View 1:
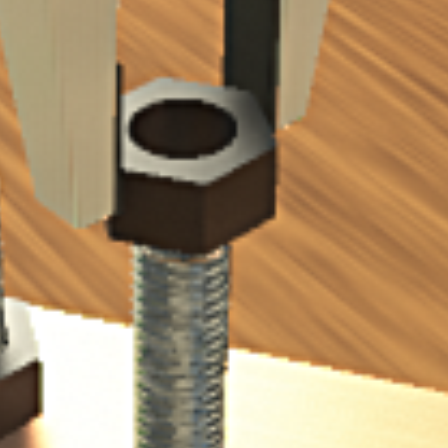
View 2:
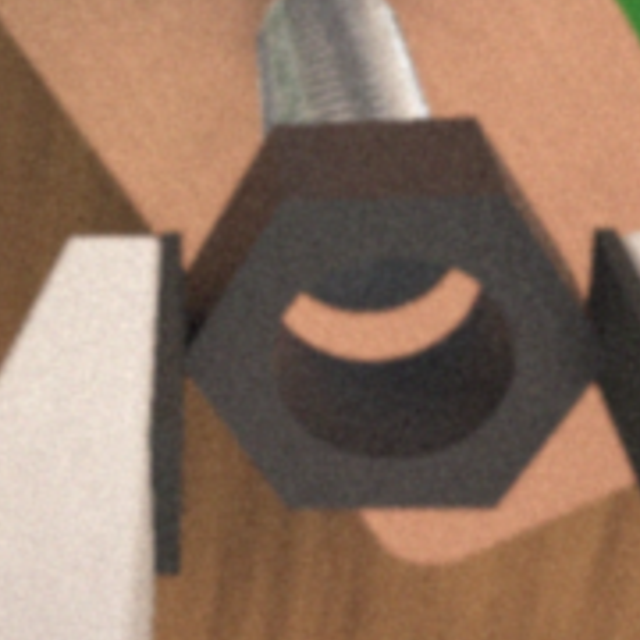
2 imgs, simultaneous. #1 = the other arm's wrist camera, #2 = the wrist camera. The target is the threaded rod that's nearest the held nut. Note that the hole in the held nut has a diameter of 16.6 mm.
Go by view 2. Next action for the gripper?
It's lined up and straight, so guide it straight on.
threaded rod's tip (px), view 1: [181, 229]
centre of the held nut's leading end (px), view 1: [181, 201]
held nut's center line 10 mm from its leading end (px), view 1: [182, 148]
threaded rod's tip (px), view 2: [368, 236]
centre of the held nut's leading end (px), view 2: [372, 268]
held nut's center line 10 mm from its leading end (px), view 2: [386, 335]
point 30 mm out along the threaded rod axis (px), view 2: [414, 457]
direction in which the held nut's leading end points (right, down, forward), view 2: [0.12, -0.41, 0.91]
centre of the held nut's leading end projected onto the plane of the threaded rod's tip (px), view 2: [366, 236]
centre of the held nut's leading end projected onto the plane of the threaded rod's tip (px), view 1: [180, 229]
